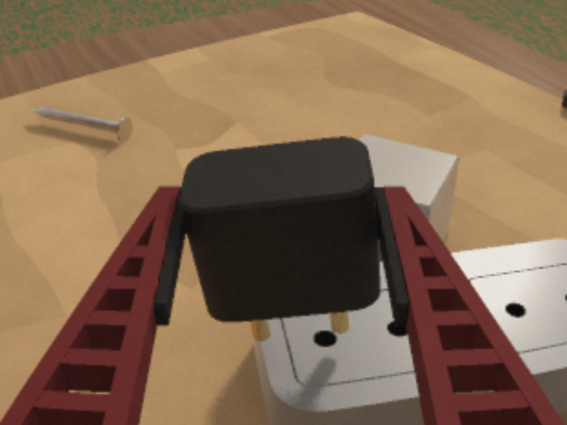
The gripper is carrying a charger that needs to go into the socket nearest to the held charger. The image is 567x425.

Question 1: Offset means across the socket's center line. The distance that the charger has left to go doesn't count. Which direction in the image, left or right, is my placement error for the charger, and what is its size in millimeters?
Left, 14.9 mm

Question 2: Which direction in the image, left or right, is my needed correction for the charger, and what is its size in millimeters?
Right, 14.9 mm

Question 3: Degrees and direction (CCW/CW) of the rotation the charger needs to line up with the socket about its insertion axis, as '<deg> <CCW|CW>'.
10 CCW

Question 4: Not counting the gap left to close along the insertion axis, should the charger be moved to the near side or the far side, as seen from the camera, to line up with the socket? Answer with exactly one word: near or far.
far

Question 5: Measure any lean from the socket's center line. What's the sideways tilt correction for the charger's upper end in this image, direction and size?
Right, 7°

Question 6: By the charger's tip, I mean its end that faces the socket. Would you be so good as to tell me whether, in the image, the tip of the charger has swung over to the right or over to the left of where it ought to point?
It has swung 7° over to the right.

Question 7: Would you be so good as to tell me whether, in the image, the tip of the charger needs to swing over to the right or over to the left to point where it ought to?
It needs to swing 7° over to the left.

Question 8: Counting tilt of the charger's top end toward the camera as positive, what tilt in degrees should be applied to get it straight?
-2°

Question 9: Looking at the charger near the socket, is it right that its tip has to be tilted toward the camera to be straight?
Yes
